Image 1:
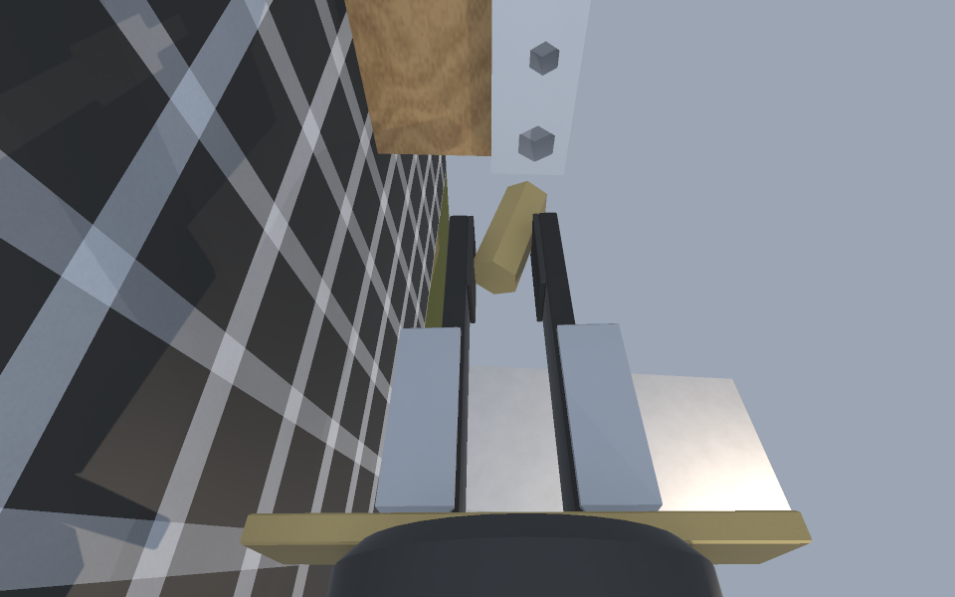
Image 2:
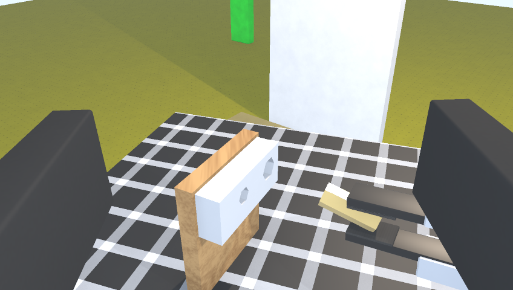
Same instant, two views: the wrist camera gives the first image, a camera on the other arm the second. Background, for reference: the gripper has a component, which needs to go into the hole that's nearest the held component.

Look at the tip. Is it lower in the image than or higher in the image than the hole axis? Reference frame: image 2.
Lower
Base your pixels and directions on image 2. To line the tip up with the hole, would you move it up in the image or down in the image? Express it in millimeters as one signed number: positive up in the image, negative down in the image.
+6.3
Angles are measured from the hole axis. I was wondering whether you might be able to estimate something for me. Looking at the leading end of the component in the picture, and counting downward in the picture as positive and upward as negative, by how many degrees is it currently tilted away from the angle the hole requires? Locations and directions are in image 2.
-10°
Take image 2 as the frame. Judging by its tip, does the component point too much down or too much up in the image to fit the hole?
up
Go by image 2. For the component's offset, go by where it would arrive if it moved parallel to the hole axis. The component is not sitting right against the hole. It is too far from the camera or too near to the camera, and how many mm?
Too near to the camera, by 0.7 mm.
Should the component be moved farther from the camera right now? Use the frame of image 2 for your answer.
Yes
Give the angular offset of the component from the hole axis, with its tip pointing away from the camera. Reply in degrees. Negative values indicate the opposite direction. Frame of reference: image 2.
-12
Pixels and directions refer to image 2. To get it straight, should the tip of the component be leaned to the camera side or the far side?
Lean it 12° to the far side.
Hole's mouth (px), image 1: (536, 144)
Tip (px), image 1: (526, 199)
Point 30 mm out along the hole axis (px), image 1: (537, 184)
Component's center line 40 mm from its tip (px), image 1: (494, 274)
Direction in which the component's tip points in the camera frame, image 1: [0.33, -0.77, 0.54]
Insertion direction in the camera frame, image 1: [0.07, -0.78, 0.63]
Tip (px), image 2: (323, 193)
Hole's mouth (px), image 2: (268, 168)
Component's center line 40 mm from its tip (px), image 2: (376, 220)
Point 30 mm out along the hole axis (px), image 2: (305, 179)
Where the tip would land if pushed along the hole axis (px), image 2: (266, 176)
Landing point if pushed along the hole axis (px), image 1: (526, 135)
